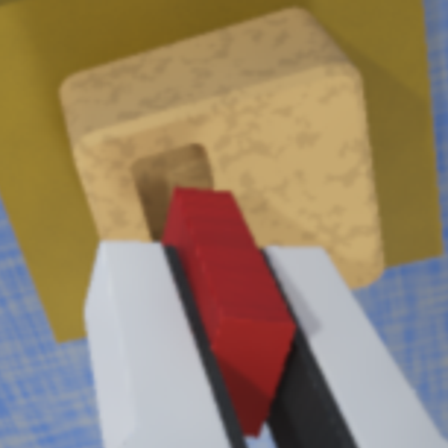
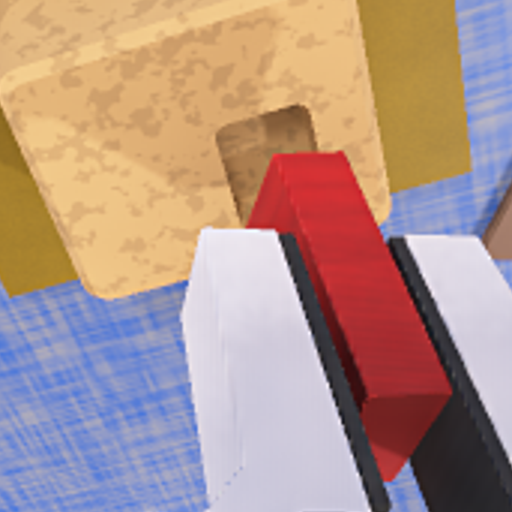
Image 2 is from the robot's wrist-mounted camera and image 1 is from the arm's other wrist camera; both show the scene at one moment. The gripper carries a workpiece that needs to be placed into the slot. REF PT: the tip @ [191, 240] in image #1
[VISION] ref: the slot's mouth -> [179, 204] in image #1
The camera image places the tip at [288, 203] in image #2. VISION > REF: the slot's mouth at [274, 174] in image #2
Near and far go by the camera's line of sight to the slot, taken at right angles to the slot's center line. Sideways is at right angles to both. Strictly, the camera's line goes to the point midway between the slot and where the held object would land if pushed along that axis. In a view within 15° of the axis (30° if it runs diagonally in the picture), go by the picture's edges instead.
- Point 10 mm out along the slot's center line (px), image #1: [192, 238]
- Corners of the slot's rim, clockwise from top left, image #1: [128, 161], [204, 140], [229, 245], [157, 262]
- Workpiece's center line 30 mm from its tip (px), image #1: [231, 352]
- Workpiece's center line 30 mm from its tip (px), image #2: [363, 395]
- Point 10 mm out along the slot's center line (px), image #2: [293, 223]
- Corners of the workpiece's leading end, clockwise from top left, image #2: [272, 152], [345, 150], [302, 248], [236, 251]
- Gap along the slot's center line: 8 mm
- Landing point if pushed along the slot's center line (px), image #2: [273, 164]
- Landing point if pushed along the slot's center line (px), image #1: [181, 213]

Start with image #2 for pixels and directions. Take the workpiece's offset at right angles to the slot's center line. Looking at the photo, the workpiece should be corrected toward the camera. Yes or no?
No

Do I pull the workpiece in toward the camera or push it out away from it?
Push it out away from the camera, 2 mm.

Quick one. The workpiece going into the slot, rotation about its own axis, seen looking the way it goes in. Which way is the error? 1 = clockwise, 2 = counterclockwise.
1

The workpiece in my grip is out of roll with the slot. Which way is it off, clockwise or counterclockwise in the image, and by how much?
Clockwise, by 23°.

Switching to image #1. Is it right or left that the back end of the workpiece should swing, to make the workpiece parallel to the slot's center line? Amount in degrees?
Right, 1°

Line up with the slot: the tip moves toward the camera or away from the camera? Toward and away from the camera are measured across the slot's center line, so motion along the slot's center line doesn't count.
Toward
